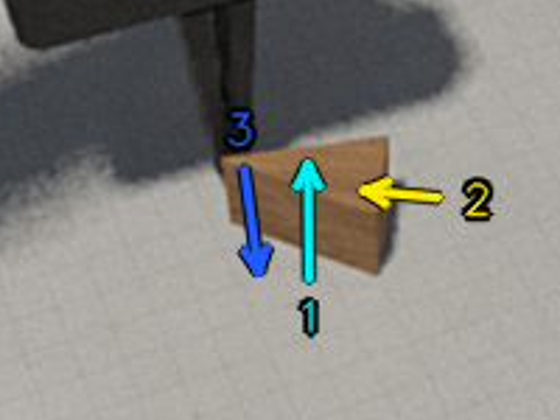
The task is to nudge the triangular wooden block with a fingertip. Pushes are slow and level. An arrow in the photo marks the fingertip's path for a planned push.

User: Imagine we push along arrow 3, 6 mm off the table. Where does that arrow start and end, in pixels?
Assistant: From (244, 169) to (258, 271)

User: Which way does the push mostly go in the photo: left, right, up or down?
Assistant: down

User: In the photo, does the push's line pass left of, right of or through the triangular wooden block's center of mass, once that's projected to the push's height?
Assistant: Left of it

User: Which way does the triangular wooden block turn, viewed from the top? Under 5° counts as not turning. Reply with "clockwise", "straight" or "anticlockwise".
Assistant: anticlockwise
